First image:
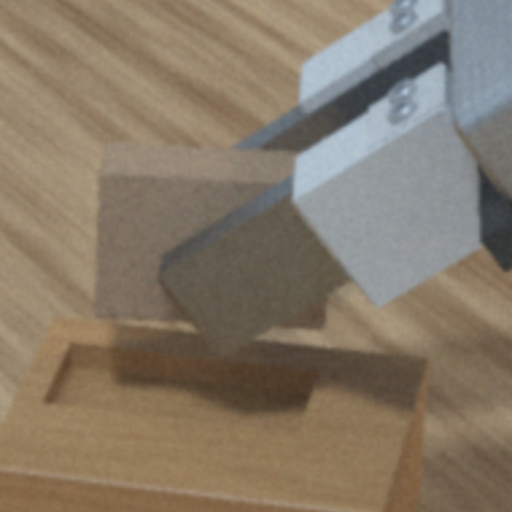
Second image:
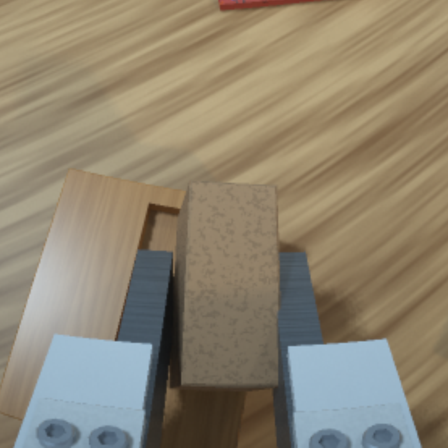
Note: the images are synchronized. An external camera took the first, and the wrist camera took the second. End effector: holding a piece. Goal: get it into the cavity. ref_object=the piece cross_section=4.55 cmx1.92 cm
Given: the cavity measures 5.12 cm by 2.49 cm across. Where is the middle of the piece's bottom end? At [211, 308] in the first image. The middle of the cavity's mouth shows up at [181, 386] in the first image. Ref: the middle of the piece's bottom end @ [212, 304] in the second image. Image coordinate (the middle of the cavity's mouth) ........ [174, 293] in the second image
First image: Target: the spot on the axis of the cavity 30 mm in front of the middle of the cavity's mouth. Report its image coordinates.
[184, 253]
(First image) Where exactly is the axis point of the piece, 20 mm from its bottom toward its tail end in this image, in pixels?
[215, 213]
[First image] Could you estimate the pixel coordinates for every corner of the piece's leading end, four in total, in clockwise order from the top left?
[103, 286], [323, 298], [321, 330], [96, 317]
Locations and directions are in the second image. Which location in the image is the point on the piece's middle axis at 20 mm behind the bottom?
[225, 290]
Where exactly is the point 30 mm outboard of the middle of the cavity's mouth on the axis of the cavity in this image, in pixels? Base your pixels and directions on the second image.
[165, 268]
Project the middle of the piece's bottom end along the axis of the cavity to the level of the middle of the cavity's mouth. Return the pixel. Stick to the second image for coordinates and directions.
[212, 312]
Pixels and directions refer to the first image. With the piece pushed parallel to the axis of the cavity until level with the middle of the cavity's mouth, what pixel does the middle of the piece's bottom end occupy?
[209, 362]
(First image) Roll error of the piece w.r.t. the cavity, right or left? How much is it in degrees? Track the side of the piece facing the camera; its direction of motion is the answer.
8° right
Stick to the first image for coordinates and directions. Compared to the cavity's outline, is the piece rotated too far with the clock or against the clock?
against
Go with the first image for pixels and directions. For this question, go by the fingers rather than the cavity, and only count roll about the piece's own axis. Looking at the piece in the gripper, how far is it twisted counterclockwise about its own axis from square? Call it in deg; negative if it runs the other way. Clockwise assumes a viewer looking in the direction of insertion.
0
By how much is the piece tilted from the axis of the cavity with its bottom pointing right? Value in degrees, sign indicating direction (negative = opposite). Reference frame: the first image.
-1
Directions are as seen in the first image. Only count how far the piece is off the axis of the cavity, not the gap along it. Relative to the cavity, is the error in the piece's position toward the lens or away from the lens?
Away from the lens
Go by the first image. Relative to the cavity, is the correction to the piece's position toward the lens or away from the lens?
Toward the lens
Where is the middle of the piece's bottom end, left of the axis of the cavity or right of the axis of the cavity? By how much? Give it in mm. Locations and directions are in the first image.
5.5 mm right
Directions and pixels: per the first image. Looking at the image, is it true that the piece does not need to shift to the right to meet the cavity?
Yes
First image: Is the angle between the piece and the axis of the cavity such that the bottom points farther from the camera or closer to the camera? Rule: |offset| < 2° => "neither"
Closer
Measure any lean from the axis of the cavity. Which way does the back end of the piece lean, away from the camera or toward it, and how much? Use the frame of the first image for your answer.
Away from the camera, 9 degrees.
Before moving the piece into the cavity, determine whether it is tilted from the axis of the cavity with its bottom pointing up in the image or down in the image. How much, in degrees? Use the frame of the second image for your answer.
1° up
